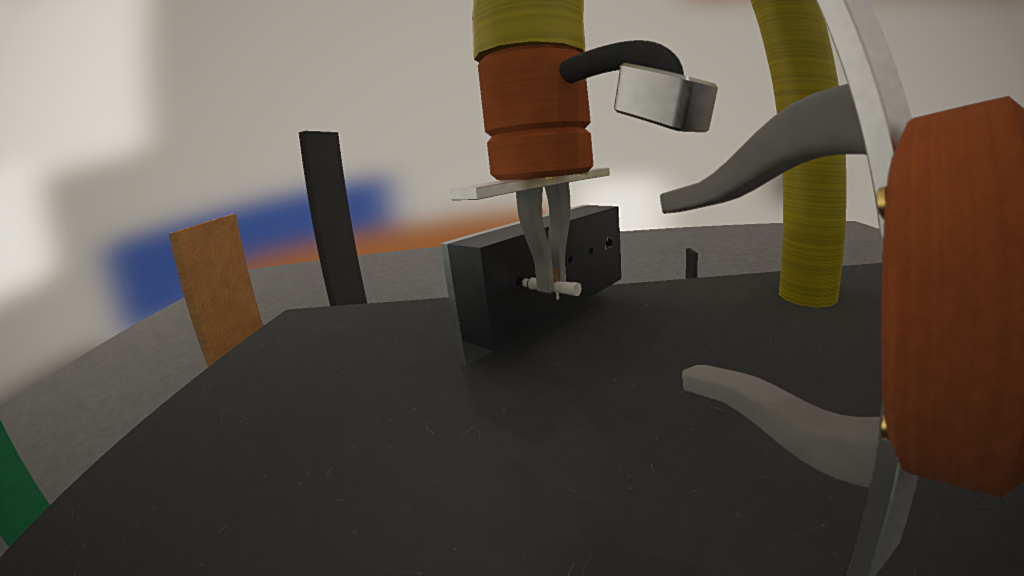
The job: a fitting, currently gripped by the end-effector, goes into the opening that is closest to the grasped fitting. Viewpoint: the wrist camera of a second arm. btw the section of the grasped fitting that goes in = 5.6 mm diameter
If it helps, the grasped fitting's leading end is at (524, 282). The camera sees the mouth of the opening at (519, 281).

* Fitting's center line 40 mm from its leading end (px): (572, 288)
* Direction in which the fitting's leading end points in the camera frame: [-0.71, -0.10, 0.69]
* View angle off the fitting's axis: 48 degrees
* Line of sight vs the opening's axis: 49 degrees
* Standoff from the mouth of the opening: 5 mm
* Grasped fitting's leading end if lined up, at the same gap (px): (525, 282)
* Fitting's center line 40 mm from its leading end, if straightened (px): (573, 291)
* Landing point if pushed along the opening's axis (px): (519, 281)
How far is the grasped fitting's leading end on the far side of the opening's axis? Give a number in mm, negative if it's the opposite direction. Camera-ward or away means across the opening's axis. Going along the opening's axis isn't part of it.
0
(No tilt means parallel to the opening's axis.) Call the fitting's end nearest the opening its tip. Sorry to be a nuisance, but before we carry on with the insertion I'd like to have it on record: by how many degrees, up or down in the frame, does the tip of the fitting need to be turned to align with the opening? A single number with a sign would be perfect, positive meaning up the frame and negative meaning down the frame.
+2°
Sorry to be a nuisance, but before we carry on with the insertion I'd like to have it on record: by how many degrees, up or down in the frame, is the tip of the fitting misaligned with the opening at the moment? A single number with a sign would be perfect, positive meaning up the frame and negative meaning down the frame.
-2°
